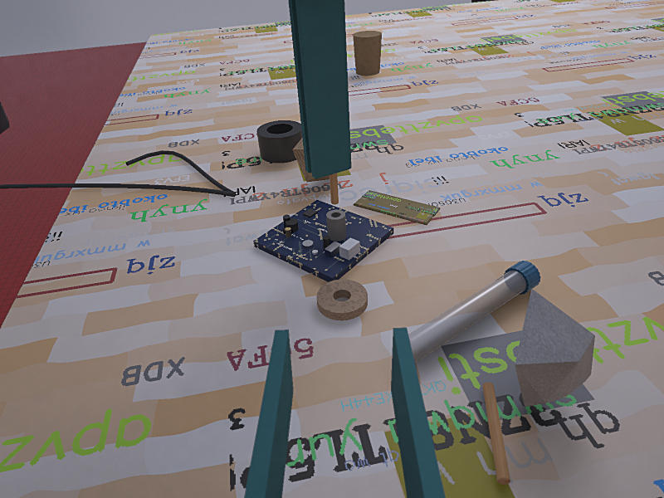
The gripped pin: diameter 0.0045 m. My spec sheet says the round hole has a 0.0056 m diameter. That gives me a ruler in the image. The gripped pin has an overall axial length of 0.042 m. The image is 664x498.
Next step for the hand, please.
It's lined up and straight, so slide it straight in.

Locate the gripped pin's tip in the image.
(334, 202)

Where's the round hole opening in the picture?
(335, 214)

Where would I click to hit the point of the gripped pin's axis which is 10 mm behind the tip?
(334, 187)

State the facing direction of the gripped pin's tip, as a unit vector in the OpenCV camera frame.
[0.05, 0.81, 0.58]

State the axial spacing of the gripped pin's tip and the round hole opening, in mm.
8.0 mm

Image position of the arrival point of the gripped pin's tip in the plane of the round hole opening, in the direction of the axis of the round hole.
(335, 214)
